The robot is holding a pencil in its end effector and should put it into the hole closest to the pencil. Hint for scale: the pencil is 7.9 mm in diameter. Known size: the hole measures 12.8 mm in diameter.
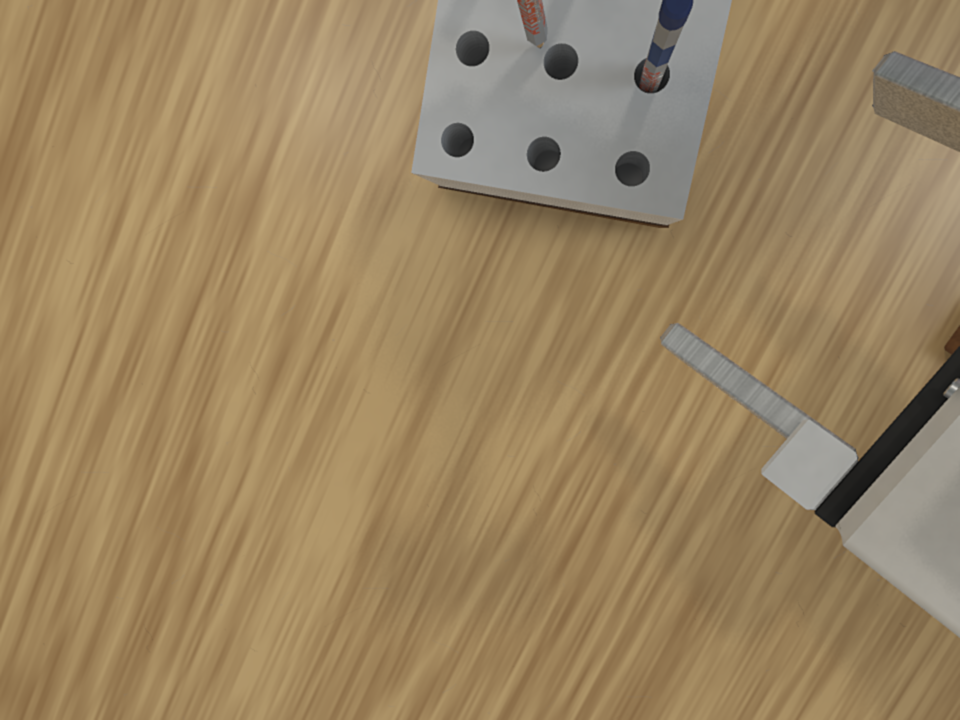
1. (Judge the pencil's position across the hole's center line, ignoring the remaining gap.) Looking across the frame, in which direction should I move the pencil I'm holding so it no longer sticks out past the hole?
To the right.

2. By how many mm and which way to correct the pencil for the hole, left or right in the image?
8 mm right

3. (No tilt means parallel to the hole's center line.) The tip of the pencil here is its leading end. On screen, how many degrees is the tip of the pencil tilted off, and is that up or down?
8°, down

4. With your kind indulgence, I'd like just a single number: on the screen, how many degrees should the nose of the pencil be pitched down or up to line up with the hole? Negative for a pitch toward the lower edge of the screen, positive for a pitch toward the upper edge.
+8°

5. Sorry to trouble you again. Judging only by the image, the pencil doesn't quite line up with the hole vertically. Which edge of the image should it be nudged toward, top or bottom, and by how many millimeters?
Bottom, 5 mm

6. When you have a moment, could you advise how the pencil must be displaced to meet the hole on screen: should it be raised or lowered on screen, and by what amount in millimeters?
Lowered, 5 mm

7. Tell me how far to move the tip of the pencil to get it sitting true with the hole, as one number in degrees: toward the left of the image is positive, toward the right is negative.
2°

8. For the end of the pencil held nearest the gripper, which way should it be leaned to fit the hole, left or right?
right

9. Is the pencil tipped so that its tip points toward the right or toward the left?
Its tip points toward the right.
